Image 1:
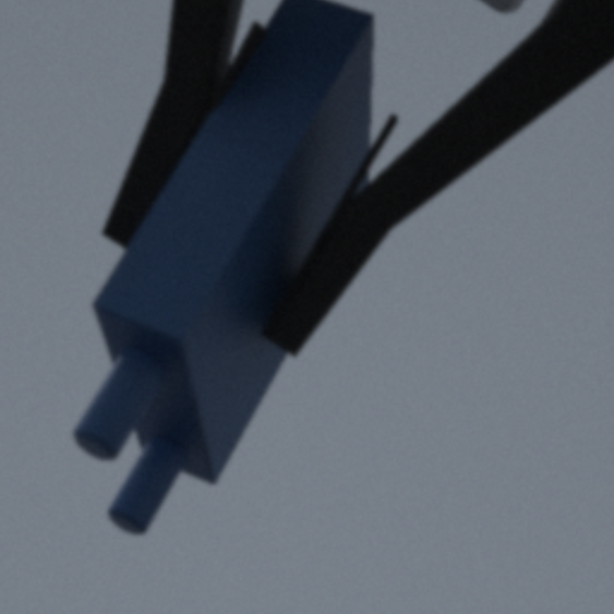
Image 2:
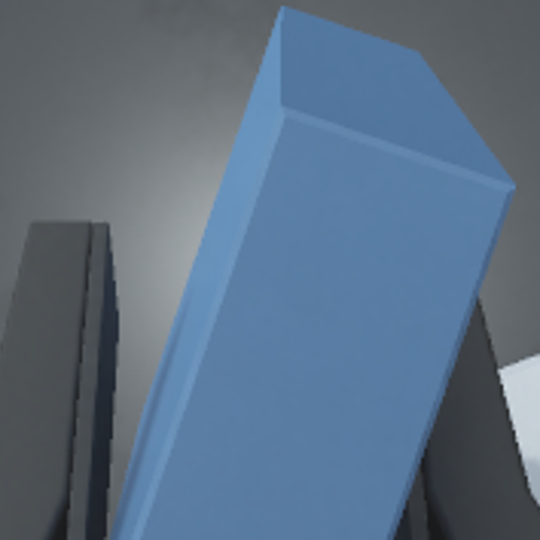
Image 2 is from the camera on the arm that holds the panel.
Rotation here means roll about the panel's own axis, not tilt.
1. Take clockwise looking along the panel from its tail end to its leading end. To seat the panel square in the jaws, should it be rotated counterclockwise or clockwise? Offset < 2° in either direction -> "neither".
counterclockwise
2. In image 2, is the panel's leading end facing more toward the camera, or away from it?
away
